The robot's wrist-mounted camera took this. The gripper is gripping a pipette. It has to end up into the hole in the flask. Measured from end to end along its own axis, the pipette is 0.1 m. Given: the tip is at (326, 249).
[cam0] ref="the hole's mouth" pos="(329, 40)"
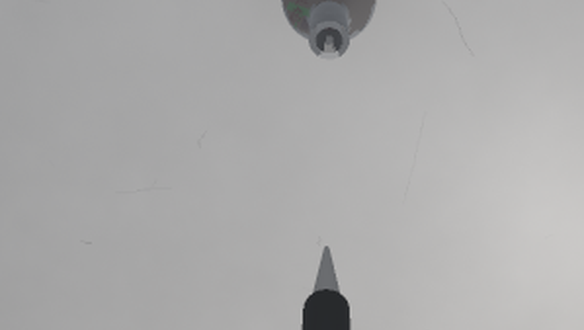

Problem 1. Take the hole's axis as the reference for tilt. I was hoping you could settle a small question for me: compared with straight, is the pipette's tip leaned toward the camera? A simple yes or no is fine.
No
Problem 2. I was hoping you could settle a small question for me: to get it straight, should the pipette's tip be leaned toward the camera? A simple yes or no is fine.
Yes
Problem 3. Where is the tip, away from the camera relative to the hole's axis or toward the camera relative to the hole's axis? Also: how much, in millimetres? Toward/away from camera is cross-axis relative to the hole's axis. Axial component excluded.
away, 26.6 mm
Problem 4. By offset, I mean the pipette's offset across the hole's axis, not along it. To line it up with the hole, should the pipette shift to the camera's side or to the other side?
the camera's side
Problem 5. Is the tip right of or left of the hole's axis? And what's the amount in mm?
left, 0.6 mm
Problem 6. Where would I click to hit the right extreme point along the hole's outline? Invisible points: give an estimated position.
(342, 40)
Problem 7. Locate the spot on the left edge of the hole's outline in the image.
(315, 40)
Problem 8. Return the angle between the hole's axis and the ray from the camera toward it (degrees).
15 degrees
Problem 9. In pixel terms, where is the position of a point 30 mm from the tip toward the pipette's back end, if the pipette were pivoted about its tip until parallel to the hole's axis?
(326, 322)
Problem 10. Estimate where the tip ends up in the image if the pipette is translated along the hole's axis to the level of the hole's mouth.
(327, 115)
